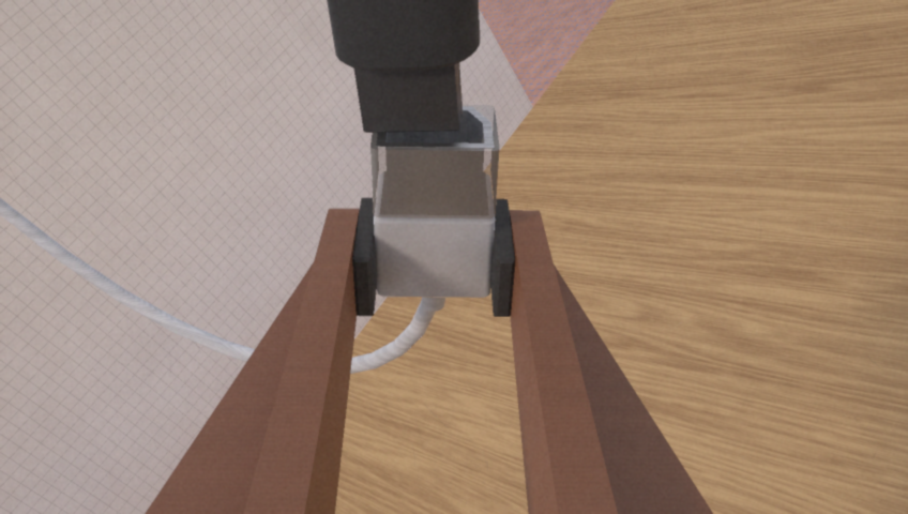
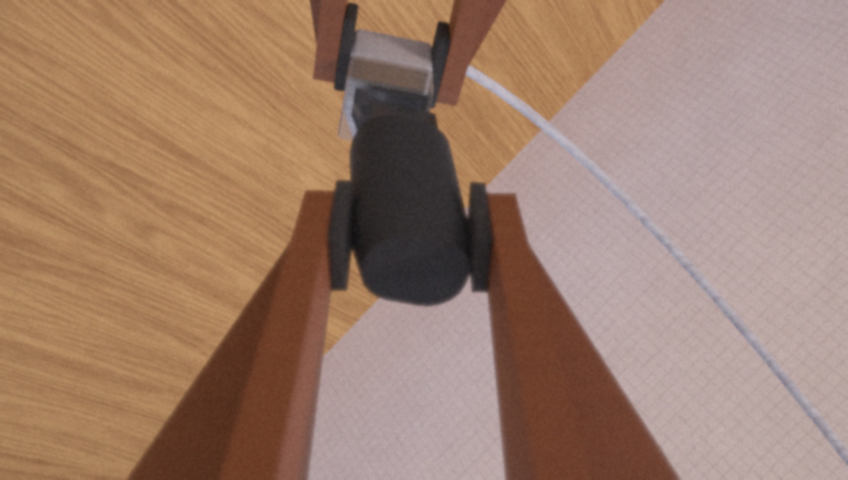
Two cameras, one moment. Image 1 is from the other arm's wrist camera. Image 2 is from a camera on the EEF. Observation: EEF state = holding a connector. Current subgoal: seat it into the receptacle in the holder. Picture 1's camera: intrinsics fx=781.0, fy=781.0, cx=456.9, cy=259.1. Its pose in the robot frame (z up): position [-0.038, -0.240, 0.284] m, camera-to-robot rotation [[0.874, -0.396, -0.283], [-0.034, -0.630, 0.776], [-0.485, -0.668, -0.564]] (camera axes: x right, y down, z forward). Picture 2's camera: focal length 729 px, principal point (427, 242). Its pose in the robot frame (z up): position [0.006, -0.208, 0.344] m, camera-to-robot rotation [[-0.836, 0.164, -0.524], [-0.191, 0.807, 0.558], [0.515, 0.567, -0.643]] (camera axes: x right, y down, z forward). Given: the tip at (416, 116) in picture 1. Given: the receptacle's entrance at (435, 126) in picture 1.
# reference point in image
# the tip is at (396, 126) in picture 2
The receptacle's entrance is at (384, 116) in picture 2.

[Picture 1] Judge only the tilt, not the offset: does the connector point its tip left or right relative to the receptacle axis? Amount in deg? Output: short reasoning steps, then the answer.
Tip at (416, 116)
10 mm back along its center line: (408, 41)
If it were straight, that would be at (415, 41)
The difference has a component of 7.4 px left
At about 8.19 px/mm, that's 7.4 / 8.19 = 0.9 mm
Its tail end leans asin(0.9 / 10) = 5° that way, so its tip points right
Answer: Right, 5°
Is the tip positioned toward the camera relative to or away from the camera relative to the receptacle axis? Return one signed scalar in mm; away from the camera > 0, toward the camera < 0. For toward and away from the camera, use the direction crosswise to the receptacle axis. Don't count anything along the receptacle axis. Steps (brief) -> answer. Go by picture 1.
Picture 1: tip at (416, 116), receptacle at (435, 126)
Picture 2: tip at (396, 126), receptacle at (384, 116)
Let g be the gap along the axis, d the offset away from picture 1's camera, and s the offset to the right in picture 1
s ≈ -2.5 mm
In picture 1 it looks 1.2 mm out along the axis: 0.89 g + 0.45 d + 0.01 s = 1.2
In picture 2 it looks 1.7 mm out along the axis: 0.46 g + 0.88 d - 0.08 s = 1.7
Solving: g = 0.7 mm, d = 1.3 mm
Answer: 1.3
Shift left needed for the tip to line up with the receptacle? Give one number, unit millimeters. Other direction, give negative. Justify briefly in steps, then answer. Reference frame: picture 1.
Tip at (416, 116), receptacle at (435, 126)
Gap along the axis ≈ 0.7 mm
Pushed straight in, it lands at (416, 121)
Its miss has a component of 19.3 px left
Scale that way ≈ 7.71 px/mm
Offset = 19.3 / 7.71 = 2.5 mm
Answer: -2.5
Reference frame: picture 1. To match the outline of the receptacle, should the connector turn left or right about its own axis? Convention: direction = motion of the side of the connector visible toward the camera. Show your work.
Across its tip, its midline runs from (370, 117) to (462, 115)
Matched to the receptacle, that would run from (369, 119) to (462, 113)
So it's rolled about 6° left
Answer: Right
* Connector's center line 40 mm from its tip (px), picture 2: (415, 264)
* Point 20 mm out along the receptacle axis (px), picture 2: (380, 173)
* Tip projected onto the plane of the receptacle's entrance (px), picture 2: (396, 124)
